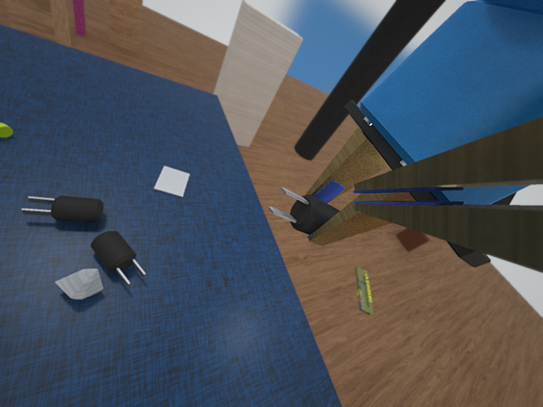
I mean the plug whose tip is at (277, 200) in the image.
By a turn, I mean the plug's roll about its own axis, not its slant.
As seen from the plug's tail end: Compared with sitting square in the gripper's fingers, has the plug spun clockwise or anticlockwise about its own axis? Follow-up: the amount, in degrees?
clockwise, 24°
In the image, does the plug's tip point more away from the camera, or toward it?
toward
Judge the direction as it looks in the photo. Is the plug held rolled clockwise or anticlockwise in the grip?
anticlockwise
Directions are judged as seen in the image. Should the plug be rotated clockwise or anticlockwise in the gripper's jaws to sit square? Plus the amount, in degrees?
clockwise, 24°
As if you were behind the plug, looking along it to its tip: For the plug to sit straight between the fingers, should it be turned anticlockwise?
yes
